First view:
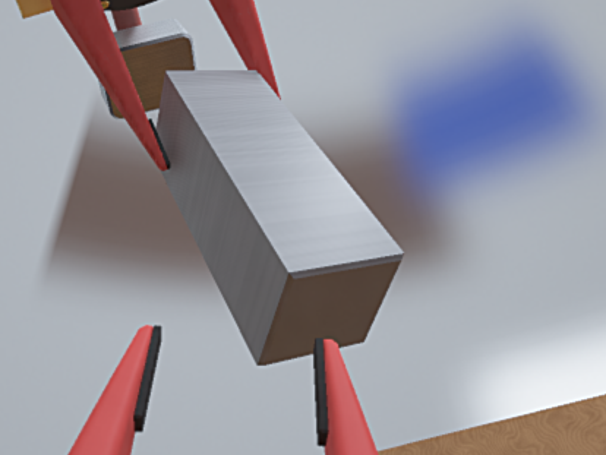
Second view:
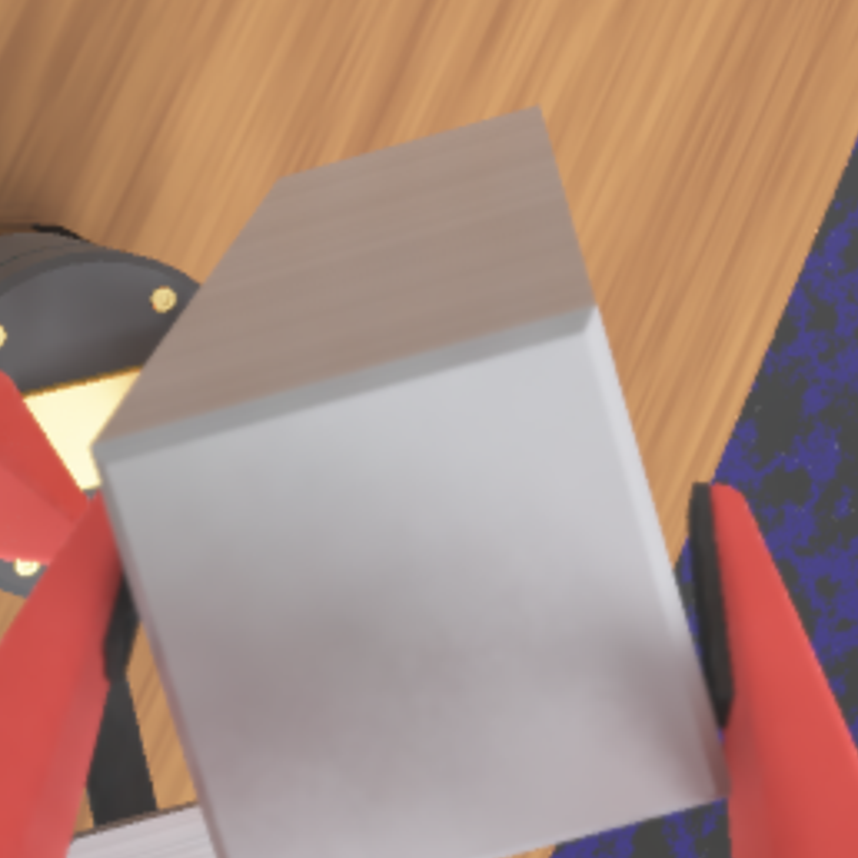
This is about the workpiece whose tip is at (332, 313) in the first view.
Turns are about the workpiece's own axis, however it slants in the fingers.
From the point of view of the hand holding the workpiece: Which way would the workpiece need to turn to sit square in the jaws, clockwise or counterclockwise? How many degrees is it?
clockwise, 20.4°
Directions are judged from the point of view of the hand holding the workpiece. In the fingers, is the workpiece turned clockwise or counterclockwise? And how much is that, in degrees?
counterclockwise, 20.4°
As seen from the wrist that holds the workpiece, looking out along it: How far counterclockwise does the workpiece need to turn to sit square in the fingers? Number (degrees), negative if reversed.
-20.4
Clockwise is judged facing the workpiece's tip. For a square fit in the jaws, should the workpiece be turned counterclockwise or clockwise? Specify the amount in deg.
counterclockwise, 20.4°
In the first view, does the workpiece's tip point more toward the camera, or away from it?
toward
